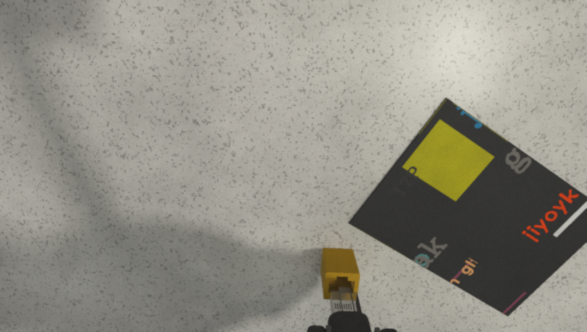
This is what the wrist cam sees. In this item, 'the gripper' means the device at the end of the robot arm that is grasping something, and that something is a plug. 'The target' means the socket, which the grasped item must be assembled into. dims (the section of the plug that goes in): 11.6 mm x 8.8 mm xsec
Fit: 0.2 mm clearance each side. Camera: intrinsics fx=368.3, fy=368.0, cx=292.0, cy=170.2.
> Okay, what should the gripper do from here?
It's lined up and straight, so guide it straight in.

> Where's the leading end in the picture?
(343, 296)

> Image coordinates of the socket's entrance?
(341, 286)

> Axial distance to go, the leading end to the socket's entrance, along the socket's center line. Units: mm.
7.0 mm

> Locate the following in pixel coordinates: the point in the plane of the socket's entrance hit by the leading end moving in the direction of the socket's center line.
(341, 286)

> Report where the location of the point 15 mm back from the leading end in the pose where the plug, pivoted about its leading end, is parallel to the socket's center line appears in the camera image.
(347, 321)

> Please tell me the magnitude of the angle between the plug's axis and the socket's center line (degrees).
0°

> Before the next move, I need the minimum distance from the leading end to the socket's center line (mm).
0.1 mm
